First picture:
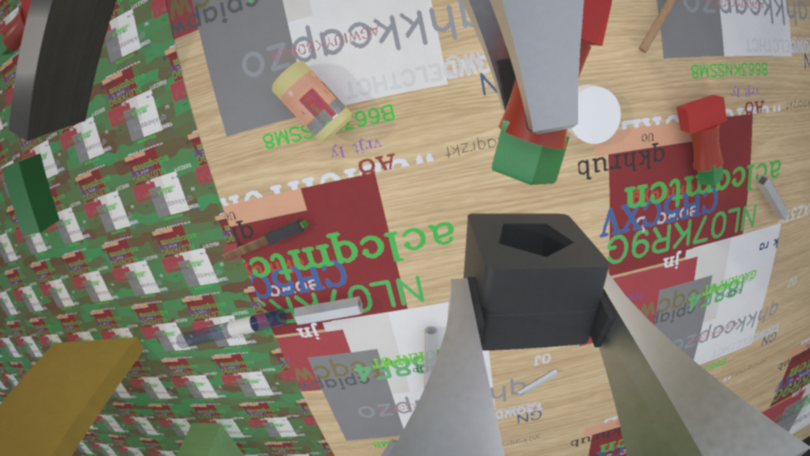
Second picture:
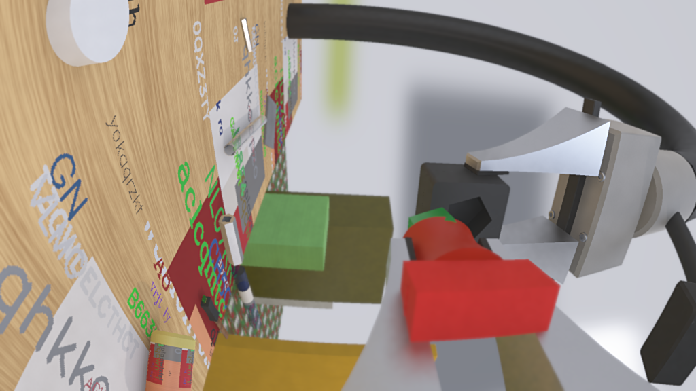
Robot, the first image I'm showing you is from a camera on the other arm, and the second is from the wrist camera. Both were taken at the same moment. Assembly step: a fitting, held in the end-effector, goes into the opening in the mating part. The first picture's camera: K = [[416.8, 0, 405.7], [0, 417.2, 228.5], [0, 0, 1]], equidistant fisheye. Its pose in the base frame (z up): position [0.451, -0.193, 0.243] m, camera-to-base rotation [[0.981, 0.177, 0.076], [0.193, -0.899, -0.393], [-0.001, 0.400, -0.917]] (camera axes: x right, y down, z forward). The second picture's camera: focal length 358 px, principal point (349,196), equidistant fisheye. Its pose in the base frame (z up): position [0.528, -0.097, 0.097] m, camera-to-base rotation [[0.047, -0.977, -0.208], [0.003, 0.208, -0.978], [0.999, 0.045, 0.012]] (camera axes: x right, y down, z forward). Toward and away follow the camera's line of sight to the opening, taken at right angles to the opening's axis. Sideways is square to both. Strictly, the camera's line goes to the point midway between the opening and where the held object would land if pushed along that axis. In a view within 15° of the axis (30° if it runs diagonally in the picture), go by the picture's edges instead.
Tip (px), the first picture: (520,173)
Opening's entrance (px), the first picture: (533,237)
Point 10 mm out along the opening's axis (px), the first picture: (538,201)
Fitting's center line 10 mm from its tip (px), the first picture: (530,141)
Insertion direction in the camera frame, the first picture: [0.00, 0.91, 0.42]
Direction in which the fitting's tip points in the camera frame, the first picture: [-0.18, 0.89, 0.41]
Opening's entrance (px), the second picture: (467,220)
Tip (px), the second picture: (429,233)
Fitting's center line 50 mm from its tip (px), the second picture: (478,299)
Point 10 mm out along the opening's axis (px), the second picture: (475,231)
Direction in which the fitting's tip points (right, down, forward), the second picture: [-0.02, -0.22, 0.98]
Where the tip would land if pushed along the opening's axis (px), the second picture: (423,218)
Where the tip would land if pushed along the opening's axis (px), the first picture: (517,210)
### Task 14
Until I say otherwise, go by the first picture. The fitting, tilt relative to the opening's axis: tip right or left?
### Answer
Left
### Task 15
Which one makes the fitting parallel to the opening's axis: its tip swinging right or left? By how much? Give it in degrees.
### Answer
Right, 10°
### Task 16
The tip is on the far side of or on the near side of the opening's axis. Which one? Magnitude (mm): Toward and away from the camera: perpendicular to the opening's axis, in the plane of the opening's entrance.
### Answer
Far side, 17.5 mm
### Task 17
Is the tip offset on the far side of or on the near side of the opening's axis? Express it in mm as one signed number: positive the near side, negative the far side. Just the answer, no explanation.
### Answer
-17.5
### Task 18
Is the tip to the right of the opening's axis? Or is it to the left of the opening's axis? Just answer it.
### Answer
Left
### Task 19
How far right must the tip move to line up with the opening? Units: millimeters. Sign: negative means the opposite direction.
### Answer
5.6
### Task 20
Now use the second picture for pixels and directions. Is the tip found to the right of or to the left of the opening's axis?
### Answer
Left
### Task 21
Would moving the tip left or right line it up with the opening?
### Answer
Right
